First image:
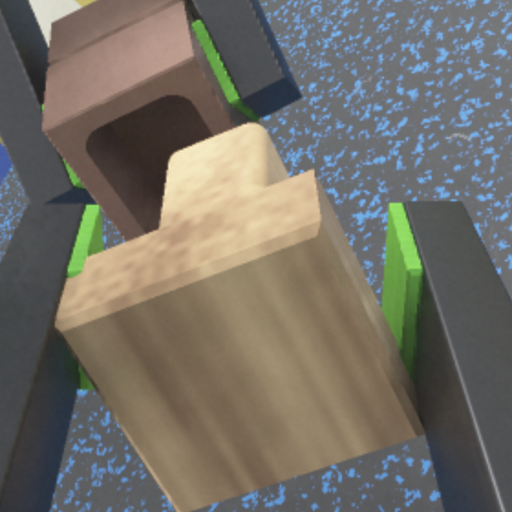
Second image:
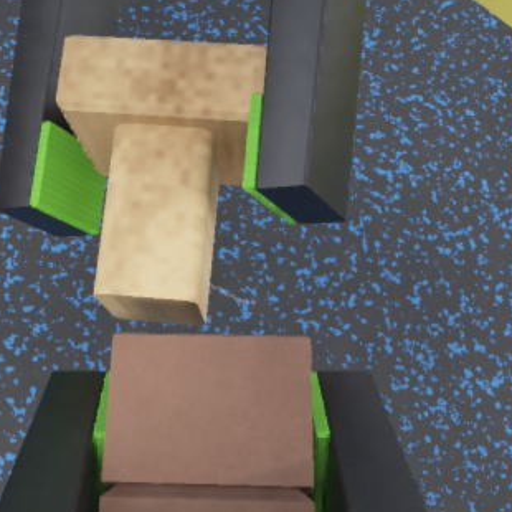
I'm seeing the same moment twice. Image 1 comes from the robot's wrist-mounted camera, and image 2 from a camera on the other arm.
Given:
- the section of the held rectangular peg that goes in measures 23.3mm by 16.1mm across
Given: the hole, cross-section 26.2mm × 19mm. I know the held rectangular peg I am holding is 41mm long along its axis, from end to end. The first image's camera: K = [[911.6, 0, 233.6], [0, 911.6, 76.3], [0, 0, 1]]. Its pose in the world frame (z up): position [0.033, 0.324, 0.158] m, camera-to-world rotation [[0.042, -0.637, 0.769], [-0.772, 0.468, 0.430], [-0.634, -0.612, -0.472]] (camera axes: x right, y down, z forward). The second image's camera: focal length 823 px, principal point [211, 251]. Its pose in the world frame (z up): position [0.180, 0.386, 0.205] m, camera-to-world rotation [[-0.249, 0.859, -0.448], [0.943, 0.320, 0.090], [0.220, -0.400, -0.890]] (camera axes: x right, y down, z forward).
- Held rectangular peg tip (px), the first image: [243, 198]
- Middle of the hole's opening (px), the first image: [168, 170]
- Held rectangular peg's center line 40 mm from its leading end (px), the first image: [244, 382]
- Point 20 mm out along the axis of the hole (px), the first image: [177, 252]
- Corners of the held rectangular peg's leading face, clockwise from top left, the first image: [162, 157], [260, 117], [320, 238], [227, 273]
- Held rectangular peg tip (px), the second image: [153, 310]
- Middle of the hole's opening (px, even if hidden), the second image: [214, 368]
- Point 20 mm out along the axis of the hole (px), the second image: [217, 250]
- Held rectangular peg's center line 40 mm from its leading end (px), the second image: [178, 87]
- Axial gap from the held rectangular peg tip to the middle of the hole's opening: 11 mm
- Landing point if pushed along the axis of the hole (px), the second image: [149, 373]
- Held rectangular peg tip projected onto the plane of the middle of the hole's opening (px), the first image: [234, 159]
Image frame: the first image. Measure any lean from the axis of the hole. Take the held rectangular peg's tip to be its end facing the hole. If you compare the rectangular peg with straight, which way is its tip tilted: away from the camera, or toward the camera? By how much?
Away from the camera, 8 degrees
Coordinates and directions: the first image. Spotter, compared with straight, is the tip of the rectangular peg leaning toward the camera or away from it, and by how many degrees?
Away from the camera, 8°
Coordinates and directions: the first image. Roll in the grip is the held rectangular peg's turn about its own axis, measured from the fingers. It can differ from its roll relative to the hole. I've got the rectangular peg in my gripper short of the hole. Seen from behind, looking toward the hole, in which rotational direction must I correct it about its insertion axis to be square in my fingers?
Clockwise
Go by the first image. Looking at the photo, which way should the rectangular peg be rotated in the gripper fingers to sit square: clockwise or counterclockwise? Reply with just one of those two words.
clockwise
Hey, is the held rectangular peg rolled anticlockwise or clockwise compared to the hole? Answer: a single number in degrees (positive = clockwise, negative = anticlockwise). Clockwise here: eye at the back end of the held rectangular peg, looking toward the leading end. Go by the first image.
1
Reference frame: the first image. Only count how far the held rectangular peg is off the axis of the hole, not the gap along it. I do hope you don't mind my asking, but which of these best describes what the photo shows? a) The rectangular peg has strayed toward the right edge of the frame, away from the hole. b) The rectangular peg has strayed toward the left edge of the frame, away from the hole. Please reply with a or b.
a
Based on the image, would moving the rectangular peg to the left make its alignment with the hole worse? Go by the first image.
No
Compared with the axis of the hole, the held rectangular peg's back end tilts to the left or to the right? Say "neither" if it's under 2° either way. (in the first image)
Left
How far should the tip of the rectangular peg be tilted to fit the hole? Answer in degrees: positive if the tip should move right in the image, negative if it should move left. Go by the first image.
-7°
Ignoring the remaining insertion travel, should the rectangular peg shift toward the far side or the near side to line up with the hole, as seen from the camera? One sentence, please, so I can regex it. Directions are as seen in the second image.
It should shift toward the near side.
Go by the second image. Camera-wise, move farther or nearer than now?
Nearer
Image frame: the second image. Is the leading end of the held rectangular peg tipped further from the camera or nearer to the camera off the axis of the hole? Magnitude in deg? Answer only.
Further, 10°
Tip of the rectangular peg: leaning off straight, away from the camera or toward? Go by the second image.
Away
